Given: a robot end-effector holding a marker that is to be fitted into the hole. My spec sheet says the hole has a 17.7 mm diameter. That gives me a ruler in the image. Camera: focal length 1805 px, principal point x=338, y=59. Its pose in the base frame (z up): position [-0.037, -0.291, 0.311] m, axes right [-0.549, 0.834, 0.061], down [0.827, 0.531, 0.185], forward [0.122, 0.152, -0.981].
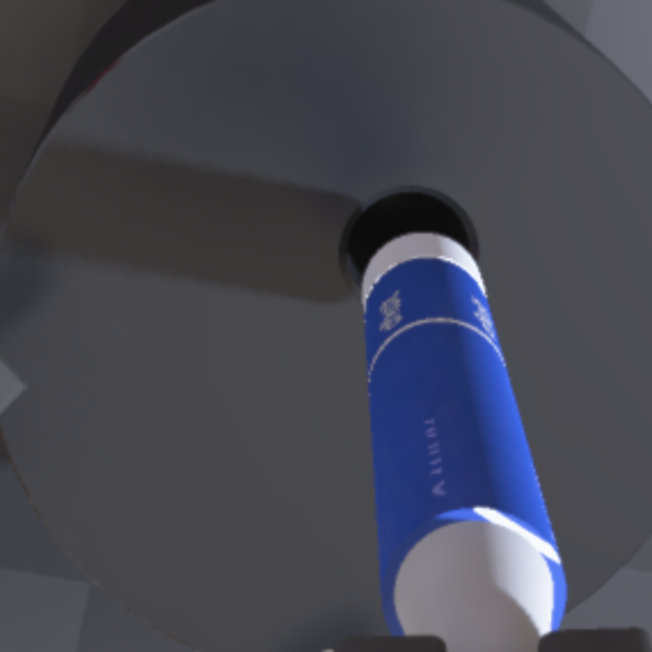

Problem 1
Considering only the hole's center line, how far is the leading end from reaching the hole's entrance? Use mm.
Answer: 11 mm
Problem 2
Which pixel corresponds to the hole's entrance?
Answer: x=409, y=253
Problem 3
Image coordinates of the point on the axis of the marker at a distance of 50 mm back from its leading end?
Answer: x=445, y=426
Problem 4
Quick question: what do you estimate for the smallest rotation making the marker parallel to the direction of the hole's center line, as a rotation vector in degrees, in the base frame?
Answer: [-3, -1, 0]
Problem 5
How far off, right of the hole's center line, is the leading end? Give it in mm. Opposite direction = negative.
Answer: 0
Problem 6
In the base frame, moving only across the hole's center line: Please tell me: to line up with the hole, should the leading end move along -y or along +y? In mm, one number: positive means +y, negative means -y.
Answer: -1
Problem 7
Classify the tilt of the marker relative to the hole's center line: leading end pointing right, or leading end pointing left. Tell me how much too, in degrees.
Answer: Right, 3°
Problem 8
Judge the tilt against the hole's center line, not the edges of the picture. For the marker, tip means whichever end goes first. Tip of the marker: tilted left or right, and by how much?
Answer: Right by 3°
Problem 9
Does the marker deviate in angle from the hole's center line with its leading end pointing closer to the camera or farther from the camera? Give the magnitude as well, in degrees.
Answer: Farther, 1°
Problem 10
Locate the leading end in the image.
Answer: x=421, y=288
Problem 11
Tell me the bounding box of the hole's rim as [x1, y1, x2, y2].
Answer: [347, 194, 470, 312]
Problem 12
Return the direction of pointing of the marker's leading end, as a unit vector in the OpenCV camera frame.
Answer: [-0.01, -0.18, 0.98]
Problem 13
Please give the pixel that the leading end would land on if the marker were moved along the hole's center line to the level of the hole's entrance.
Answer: x=413, y=264
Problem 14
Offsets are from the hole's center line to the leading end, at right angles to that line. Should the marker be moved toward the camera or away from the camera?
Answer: toward the camera
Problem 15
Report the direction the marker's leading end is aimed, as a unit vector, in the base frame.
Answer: [-0.02, 0.05, -1.00]
